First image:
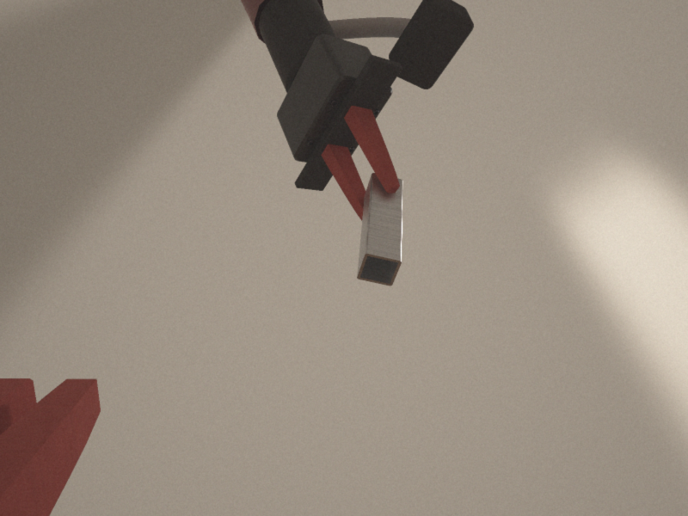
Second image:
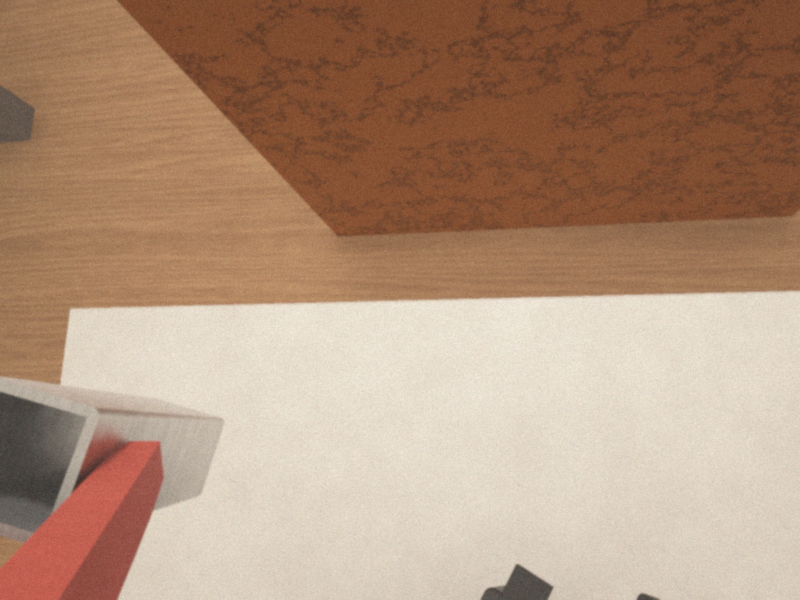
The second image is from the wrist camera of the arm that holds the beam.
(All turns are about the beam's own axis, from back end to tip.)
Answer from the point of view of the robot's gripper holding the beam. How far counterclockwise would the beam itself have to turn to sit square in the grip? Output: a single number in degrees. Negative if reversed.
+16
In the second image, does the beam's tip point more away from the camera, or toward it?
away
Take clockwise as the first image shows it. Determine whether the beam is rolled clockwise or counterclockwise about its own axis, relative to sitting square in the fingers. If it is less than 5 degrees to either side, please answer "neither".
counterclockwise
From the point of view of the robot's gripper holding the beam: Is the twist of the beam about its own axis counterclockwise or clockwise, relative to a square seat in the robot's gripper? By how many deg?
16 degrees clockwise
